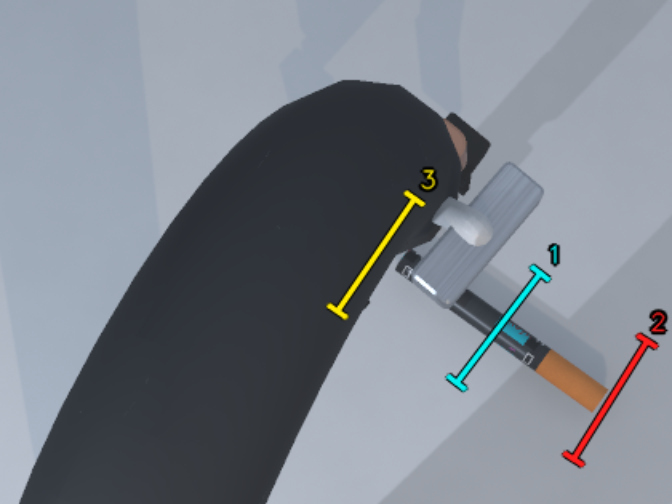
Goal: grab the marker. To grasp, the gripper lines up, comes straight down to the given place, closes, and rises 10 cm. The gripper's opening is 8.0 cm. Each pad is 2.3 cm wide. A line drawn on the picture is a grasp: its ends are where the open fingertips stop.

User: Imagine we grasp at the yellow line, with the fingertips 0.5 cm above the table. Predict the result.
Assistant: The fingers miss it, and close on air.
